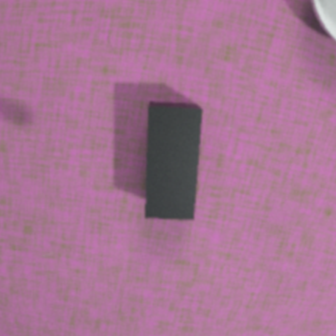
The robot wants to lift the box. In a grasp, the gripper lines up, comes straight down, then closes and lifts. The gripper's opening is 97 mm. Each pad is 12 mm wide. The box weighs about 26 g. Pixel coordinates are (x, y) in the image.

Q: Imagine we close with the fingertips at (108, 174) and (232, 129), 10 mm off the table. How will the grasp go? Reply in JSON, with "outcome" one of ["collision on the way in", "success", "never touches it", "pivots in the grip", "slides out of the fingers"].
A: {"outcome": "success"}
